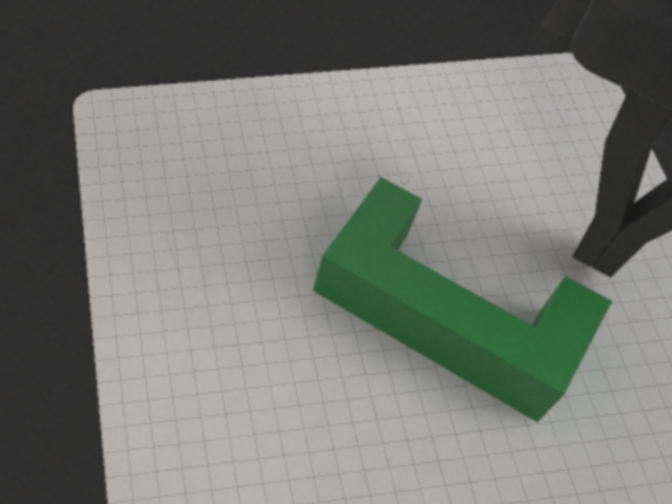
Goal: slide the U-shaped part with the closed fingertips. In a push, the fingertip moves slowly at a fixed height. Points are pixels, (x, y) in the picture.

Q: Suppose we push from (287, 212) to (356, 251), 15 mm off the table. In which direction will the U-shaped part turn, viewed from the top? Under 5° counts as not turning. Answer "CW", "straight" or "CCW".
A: straight
